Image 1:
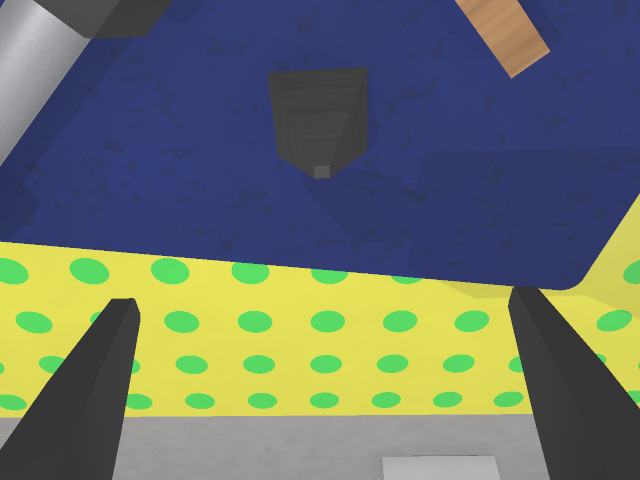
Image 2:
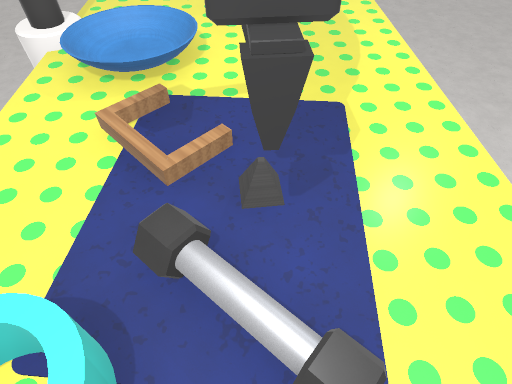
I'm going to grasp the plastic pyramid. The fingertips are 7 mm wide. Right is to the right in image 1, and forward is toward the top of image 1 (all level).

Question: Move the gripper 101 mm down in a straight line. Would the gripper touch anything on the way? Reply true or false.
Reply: true
